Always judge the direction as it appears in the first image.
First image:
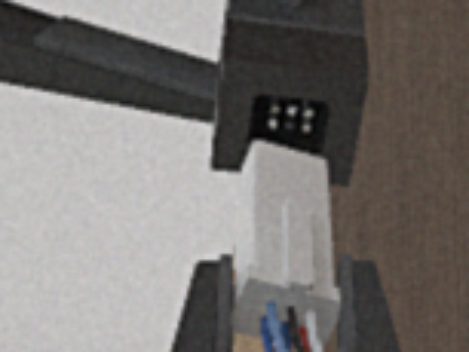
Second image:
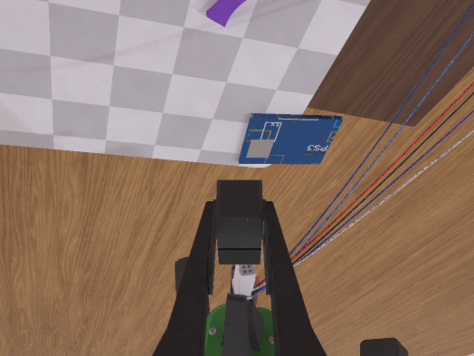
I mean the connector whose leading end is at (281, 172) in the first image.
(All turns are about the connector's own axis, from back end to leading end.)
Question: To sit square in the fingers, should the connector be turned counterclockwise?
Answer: yes
